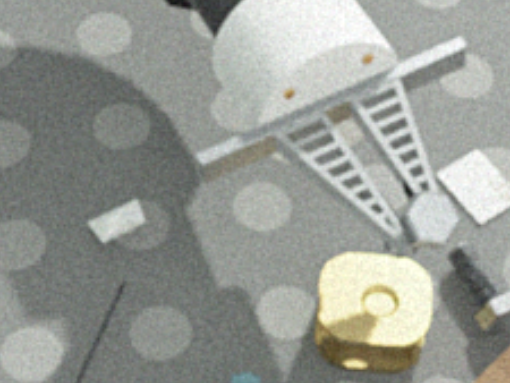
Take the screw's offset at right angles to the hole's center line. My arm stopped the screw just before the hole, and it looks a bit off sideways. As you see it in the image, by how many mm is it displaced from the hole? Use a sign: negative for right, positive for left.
-2.2 mm

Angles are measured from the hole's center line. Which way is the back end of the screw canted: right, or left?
It's canted right.

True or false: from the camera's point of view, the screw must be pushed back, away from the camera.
True

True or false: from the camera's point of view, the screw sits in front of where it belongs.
True

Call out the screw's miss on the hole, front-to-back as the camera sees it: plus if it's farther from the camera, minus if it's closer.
-5.1 mm

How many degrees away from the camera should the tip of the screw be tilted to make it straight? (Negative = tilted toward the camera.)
-14°

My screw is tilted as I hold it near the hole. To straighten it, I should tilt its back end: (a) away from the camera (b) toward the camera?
a
